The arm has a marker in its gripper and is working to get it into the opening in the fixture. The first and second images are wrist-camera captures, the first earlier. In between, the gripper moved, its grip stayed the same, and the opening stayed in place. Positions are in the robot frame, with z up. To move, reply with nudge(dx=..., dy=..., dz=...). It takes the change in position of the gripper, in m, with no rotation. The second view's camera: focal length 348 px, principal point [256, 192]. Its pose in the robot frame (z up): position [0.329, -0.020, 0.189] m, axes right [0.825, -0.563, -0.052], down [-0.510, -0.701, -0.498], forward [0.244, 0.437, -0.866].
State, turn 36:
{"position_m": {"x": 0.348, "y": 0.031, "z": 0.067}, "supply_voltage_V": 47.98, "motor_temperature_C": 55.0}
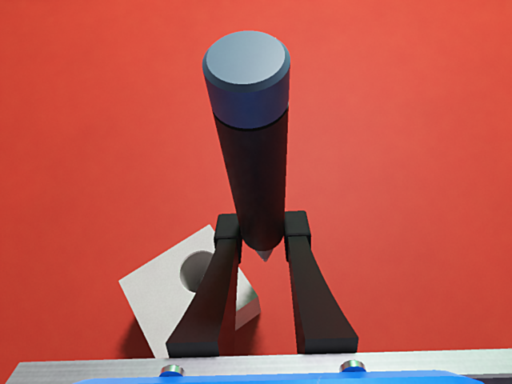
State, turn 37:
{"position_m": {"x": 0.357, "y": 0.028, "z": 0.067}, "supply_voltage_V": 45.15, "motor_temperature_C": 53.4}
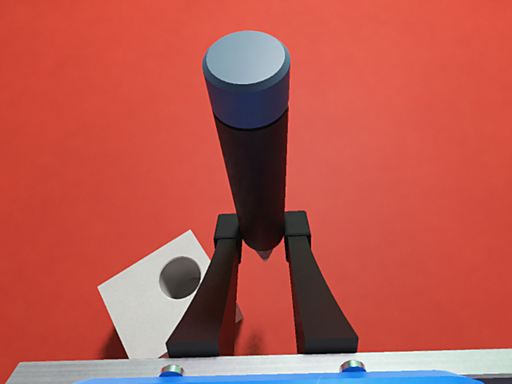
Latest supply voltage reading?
45.15 V
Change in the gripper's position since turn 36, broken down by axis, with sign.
{"x": 0.009, "y": -0.003, "z": 0.000}
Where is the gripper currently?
{"x": 0.357, "y": 0.028, "z": 0.067}
